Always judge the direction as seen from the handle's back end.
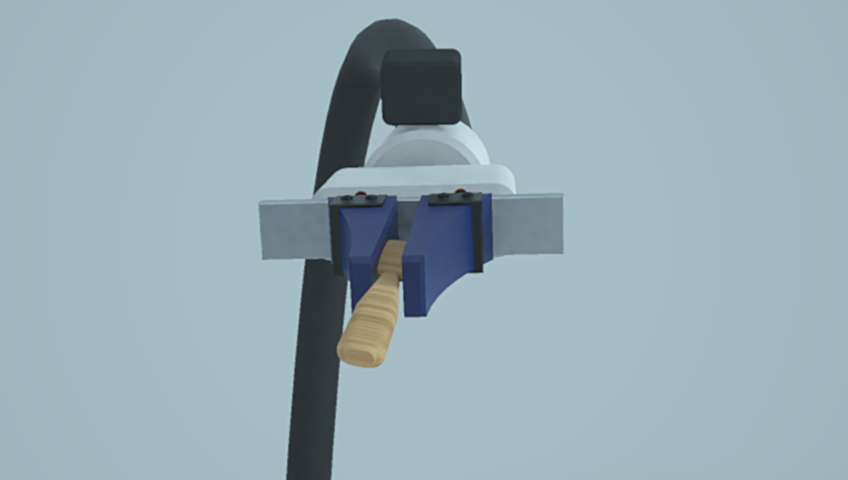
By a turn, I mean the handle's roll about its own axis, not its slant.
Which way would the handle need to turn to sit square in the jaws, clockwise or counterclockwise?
Clockwise
